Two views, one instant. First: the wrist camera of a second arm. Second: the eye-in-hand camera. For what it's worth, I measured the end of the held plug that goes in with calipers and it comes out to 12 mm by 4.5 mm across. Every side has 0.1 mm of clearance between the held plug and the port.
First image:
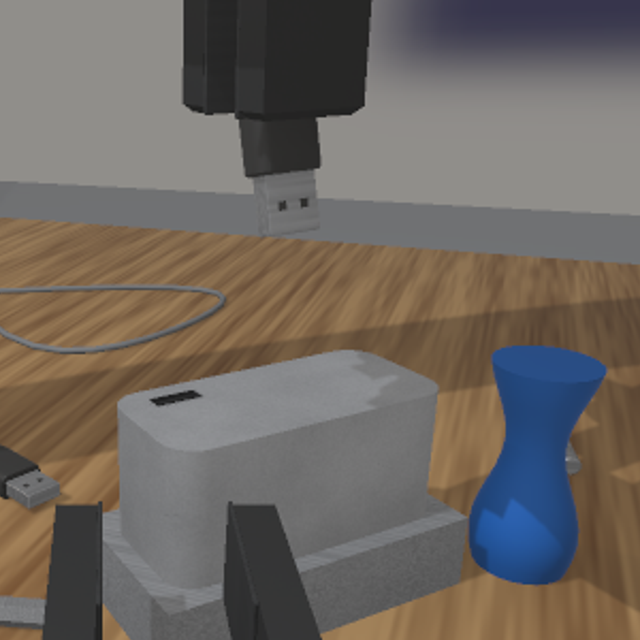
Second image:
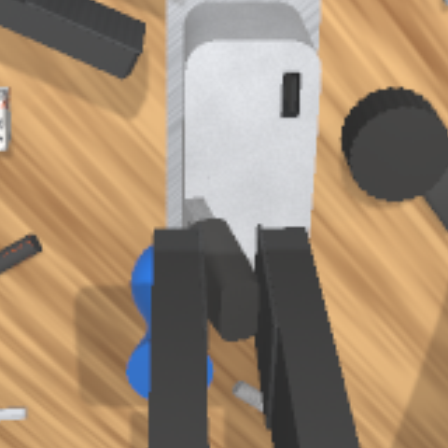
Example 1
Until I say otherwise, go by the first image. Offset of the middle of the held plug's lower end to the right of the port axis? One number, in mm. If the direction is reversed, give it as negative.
23.8

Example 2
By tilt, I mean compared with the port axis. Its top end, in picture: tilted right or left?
left

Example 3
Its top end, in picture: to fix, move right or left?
right

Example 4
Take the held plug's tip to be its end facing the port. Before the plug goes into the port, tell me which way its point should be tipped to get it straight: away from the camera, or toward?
Away

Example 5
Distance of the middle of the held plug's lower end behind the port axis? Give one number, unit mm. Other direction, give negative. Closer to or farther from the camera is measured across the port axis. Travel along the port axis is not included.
-15.5

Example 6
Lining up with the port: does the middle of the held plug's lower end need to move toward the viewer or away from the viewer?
away

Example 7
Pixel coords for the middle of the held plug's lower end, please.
[289, 233]

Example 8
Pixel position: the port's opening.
[175, 398]

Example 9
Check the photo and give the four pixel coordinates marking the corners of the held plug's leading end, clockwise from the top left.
[258, 237], [307, 229], [320, 229], [271, 237]

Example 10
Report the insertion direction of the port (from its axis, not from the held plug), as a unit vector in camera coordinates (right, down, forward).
[0.03, 0.94, 0.33]

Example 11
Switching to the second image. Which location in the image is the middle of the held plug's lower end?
[193, 221]

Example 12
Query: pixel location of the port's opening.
[290, 95]

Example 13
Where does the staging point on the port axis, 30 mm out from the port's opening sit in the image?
[306, 146]

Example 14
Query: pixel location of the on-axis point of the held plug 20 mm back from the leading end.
[217, 269]

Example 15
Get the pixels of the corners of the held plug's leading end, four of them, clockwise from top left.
[183, 198], [203, 196], [202, 244], [182, 246]

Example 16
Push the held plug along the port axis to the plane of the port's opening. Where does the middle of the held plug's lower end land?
[189, 136]

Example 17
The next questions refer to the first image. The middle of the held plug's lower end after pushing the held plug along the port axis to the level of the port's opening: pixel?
[280, 429]

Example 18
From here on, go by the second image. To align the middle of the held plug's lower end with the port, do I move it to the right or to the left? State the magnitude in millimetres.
right, 27.6 mm
